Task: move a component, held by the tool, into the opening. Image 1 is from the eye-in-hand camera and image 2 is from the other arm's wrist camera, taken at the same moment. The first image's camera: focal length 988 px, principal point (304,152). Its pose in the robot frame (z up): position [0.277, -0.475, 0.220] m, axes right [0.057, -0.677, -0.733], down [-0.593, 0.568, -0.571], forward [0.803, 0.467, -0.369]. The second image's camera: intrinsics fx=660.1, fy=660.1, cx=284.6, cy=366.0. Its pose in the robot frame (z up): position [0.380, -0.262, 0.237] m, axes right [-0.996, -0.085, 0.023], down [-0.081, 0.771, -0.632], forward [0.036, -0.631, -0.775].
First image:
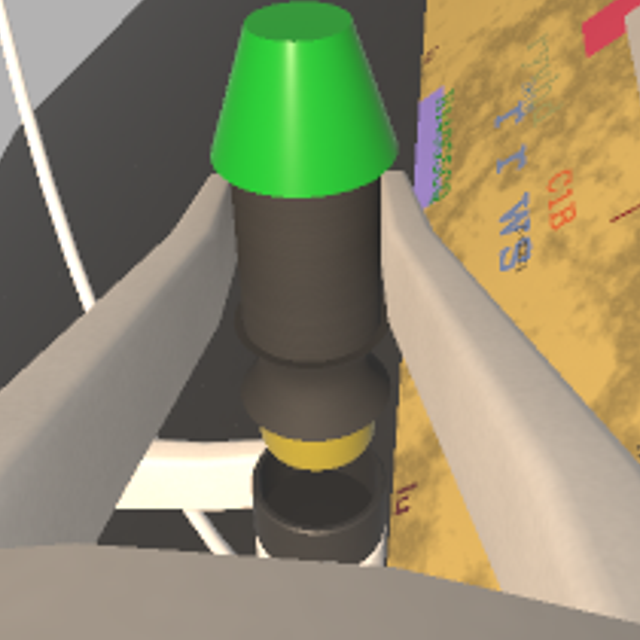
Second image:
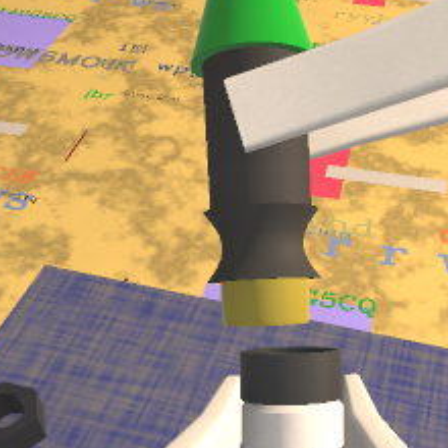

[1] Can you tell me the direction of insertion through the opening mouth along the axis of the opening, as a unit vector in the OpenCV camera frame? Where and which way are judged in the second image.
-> [0.02, 1.00, 0.10]

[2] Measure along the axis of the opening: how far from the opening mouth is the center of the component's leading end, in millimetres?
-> 6.0 mm

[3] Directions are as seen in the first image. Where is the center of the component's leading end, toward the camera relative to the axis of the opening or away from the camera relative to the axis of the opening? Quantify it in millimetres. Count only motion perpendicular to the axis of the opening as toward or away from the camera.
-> Away, 5.5 mm

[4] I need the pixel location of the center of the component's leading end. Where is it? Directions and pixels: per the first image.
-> (317,429)

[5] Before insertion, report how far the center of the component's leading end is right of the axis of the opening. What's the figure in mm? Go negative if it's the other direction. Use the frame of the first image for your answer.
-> 0.2

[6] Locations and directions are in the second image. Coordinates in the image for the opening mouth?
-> (290,349)

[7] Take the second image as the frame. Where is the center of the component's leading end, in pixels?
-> (266,324)

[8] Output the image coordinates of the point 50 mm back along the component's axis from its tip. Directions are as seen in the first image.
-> (306,190)

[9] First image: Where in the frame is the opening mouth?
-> (318,476)

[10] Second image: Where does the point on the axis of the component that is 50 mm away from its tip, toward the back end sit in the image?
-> (255,100)

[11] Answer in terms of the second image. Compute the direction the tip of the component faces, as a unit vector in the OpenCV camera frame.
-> [0.05, 0.99, 0.11]

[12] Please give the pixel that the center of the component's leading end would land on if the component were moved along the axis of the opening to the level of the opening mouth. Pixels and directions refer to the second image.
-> (267,350)

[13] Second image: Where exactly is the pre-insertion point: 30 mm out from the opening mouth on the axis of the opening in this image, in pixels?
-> (288,218)

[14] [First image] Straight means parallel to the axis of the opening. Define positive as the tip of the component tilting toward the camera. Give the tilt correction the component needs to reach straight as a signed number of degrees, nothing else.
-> -2

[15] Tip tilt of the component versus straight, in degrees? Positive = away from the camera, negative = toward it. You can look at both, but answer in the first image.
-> -2°

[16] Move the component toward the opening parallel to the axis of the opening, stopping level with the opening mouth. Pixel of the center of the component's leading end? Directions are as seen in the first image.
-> (318,452)

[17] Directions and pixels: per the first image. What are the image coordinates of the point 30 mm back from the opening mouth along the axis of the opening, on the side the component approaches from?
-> (313,348)
